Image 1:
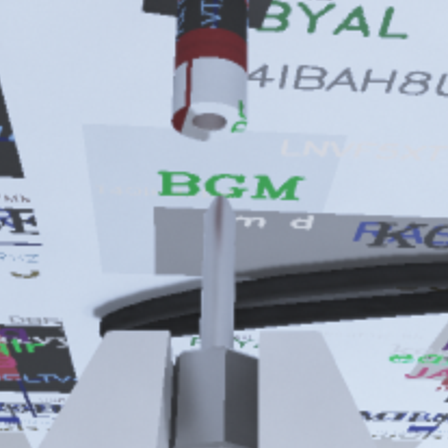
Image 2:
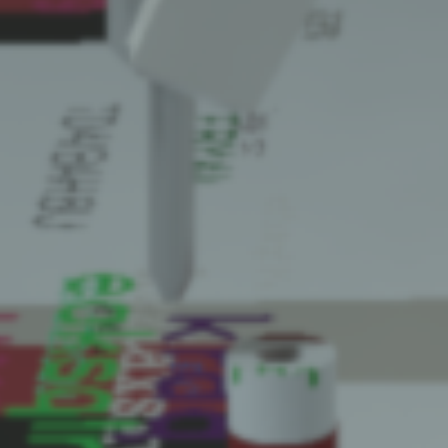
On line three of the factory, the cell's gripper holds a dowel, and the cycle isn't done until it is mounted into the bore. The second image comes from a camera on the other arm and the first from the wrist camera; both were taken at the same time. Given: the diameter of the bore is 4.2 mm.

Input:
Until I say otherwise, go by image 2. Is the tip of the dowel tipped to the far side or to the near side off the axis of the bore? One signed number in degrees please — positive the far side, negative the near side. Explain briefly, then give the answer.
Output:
If it were straight, the dowel would be seen about 69° from end-on
It's seen about 69° from end-on
Its rear end leans 69 - 69 = 0°
Answer: 0
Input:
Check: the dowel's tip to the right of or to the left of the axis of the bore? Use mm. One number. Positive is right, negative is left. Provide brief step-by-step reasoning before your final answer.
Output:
Tip at [171, 299], bore at [281, 353]
Gap along the axis ≈ 6.0 mm
Pushed straight in, it lands at [174, 363]
Its miss has a component of 107.0 px left
Scale that way ≈ 11.51 px/mm
Offset = 107.0 / 11.51 = 9.3 mm
Answer: -9.3
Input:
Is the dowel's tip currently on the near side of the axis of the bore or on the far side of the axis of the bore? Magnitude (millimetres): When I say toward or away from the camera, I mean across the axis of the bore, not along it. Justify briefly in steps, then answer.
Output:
Image 2: tip at [171, 299], bore at [281, 353]
Image 1: tip at [220, 198], bore at [209, 122]
Let g be the gap along the axis, d the offset away from image 2's camera, and s the offset to the right in image 2
s ≈ -9.3 mm
In image 2 it looks 4.9 mm out along the axis: 0.93 g + 0.38 d + 0.01 s = 4.9
In image 1 it looks 1.8 mm across the axis (right is positive): -1.0 d - 0.03 s = 1.8
Solving: g = 6.0 mm, d = -1.5 mm
Answer: 1.5 mm to the near side
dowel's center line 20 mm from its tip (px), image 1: [216, 346]
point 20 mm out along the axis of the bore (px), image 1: [204, 271]
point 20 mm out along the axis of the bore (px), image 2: [275, 134]
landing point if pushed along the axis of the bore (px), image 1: [221, 158]
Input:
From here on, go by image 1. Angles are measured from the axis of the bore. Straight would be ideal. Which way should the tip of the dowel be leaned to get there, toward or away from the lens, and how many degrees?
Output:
Toward the lens, 2°
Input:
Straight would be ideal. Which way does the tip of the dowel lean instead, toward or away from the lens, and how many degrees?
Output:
Away from the lens, 2°
